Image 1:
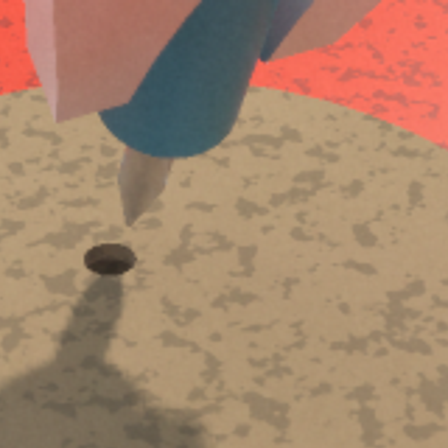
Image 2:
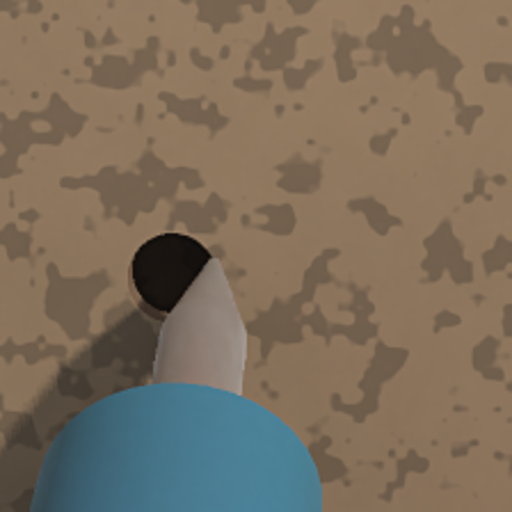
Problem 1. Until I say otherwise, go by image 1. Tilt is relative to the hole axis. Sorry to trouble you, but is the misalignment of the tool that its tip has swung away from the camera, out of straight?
Yes

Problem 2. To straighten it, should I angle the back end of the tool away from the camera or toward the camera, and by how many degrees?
Away from the camera, 19 degrees

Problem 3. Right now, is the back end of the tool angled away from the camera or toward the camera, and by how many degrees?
Toward the camera, 19 degrees

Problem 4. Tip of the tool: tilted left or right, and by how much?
Left by 9°

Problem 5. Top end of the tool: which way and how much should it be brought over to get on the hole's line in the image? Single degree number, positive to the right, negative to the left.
-9°

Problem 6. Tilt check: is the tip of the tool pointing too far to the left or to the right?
left

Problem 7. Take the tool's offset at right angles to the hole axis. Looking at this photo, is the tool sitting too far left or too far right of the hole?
It's sitting too far right.

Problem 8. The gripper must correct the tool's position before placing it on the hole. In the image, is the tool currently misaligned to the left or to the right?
To the right

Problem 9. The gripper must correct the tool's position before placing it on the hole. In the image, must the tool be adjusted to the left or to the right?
To the left

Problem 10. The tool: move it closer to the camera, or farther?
Closer

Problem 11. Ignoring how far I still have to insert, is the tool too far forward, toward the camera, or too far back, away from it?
It's too far back.
